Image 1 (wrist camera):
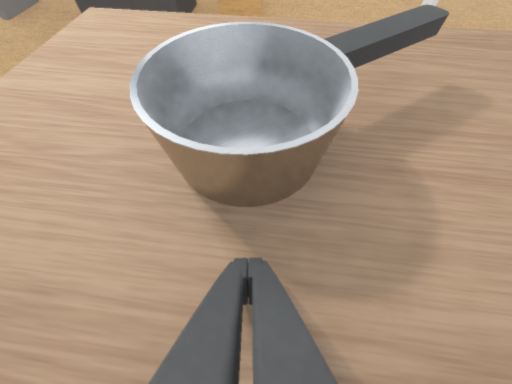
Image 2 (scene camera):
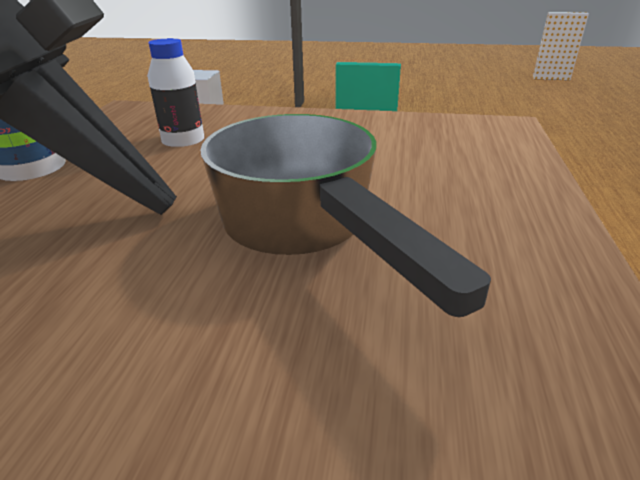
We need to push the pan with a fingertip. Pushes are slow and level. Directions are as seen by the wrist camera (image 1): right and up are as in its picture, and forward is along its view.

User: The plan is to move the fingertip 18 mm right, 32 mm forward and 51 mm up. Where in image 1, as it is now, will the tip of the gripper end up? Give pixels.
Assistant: (276, 176)

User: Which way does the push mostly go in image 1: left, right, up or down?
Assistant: up

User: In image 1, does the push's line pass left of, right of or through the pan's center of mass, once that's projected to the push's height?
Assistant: Right of it

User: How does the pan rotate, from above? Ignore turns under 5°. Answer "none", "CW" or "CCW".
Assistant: CCW
